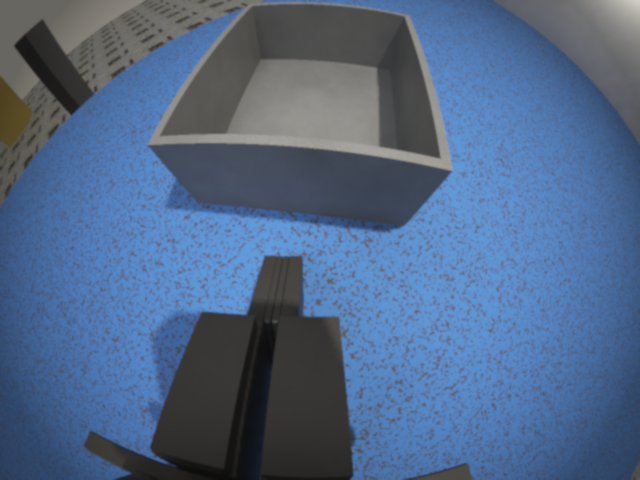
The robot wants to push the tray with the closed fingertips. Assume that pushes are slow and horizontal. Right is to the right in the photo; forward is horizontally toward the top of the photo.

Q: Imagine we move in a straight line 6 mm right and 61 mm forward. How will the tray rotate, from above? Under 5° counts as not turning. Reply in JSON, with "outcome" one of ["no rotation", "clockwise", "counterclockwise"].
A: {"outcome": "no rotation"}
